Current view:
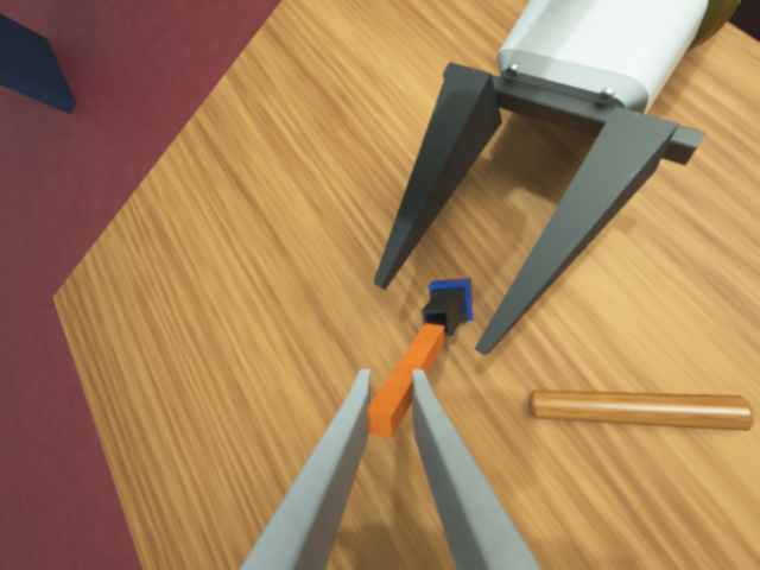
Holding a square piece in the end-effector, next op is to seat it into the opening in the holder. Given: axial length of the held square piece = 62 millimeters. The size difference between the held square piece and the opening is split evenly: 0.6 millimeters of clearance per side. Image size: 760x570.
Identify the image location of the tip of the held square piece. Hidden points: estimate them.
(434, 333)
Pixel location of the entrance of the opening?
(436, 323)
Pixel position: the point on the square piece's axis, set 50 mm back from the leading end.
(393, 401)
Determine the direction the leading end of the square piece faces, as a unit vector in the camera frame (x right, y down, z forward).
[0.39, -0.36, 0.85]
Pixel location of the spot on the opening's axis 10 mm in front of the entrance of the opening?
(430, 332)
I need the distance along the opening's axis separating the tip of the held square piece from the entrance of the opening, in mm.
11.0 mm
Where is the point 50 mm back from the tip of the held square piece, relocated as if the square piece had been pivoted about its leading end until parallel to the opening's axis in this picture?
(394, 395)
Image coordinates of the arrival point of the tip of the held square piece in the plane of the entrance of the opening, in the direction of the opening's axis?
(440, 323)
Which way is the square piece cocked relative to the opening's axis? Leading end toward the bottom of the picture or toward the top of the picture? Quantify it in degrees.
Up, 3°
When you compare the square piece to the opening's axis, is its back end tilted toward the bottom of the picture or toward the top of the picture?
Down
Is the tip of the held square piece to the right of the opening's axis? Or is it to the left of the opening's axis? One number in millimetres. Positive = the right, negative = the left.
2.1
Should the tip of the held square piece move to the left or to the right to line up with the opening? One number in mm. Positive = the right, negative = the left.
-2.1
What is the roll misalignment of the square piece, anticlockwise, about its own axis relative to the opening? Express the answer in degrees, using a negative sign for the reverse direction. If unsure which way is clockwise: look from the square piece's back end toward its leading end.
-10
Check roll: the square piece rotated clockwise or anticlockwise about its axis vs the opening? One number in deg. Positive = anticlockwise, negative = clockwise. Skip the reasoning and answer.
-10
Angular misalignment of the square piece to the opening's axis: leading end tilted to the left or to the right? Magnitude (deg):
Right, 1°
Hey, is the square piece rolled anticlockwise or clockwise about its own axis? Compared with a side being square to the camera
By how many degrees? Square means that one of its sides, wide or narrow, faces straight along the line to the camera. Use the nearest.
Anticlockwise, 27°
